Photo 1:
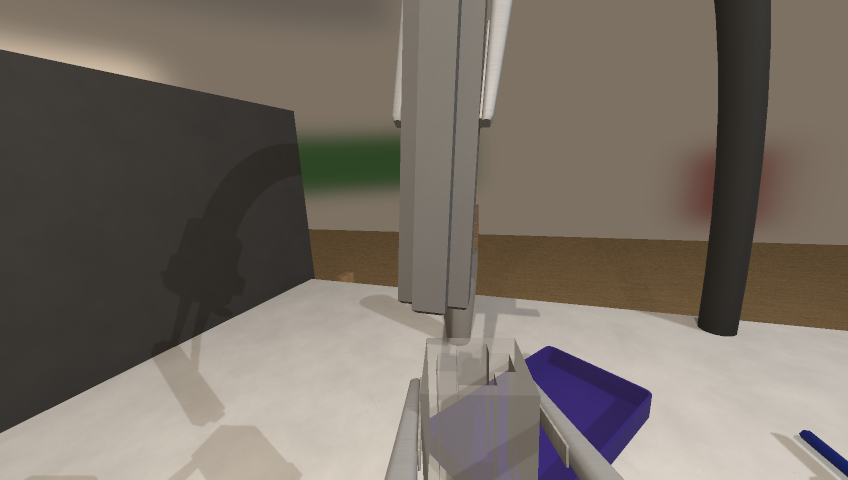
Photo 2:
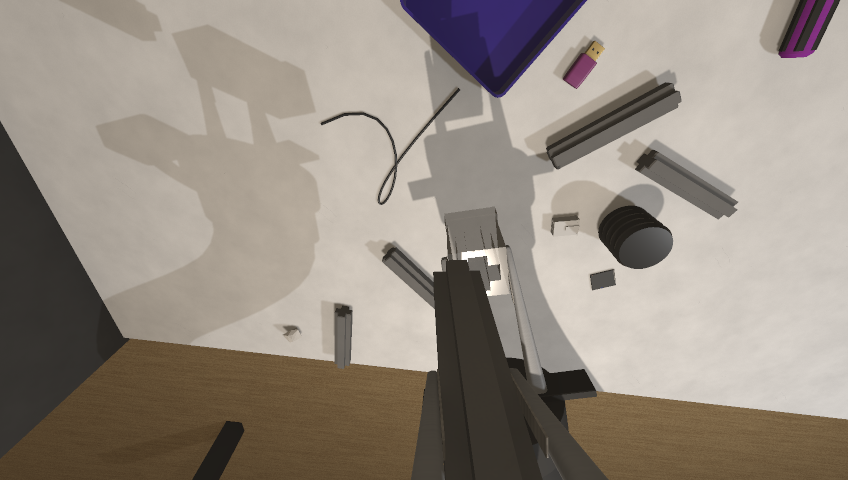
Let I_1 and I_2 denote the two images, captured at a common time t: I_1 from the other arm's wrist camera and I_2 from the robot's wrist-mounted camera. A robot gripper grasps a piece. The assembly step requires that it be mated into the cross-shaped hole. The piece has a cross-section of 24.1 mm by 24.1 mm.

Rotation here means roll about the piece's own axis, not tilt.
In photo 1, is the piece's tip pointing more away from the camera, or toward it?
Away
